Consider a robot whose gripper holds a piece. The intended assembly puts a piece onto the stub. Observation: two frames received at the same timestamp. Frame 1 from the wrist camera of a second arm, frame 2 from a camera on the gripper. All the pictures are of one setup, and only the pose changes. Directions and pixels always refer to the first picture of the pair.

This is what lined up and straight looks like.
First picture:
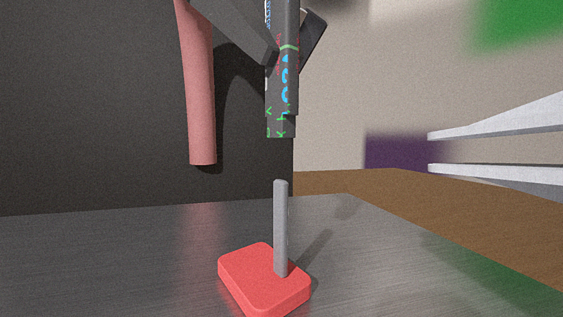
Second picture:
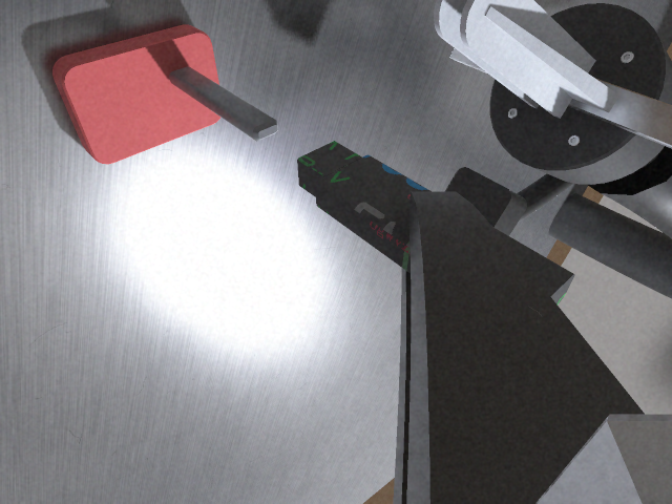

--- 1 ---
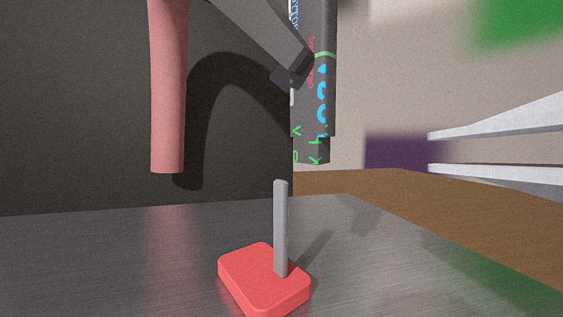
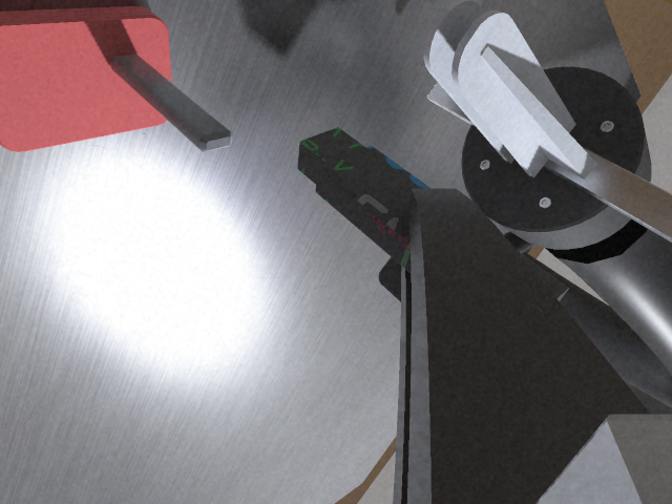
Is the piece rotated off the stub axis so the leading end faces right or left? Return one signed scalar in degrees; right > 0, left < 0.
1.3

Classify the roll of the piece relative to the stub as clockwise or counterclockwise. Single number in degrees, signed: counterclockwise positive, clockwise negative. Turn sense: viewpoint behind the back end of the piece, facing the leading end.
4.9

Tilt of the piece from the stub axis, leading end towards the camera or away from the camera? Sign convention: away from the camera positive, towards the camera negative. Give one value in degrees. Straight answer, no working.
2.0

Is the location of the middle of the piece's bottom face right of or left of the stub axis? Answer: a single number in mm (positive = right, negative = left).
15

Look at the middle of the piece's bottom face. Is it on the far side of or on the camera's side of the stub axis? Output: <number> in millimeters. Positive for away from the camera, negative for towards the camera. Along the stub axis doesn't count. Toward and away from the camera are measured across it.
-18
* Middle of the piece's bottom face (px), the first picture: [311, 162]
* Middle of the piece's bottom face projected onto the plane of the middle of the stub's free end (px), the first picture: [311, 188]

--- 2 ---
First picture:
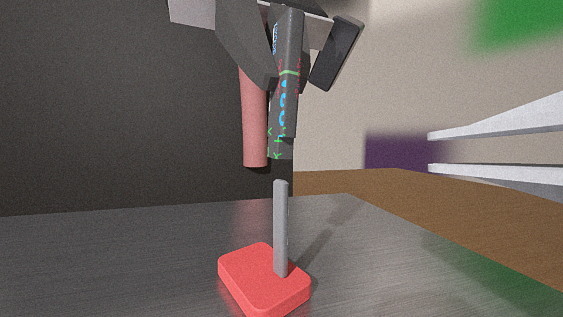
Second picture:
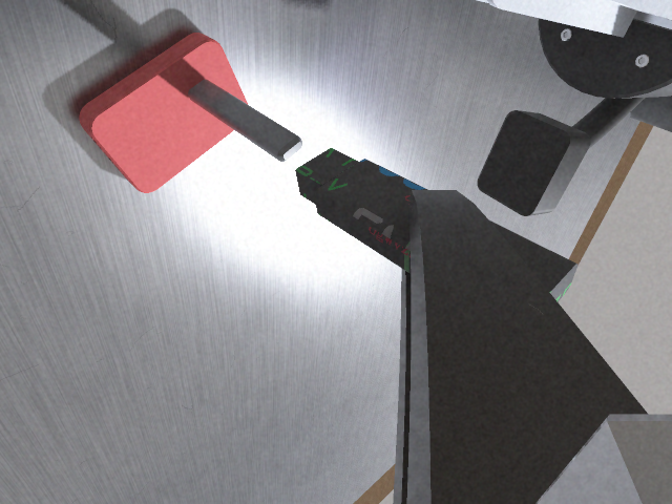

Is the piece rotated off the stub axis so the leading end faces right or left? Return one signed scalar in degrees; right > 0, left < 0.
-3.5

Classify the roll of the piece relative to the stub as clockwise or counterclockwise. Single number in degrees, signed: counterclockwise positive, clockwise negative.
-11.8

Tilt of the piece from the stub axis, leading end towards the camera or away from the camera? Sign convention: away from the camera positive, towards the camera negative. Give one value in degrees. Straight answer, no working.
-0.3

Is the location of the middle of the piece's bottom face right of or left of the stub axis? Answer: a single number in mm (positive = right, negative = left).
-1

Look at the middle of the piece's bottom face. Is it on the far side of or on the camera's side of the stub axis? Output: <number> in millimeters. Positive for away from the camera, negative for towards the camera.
1
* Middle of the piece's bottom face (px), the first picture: [279, 158]
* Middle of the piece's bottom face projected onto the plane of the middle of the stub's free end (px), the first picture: [279, 179]
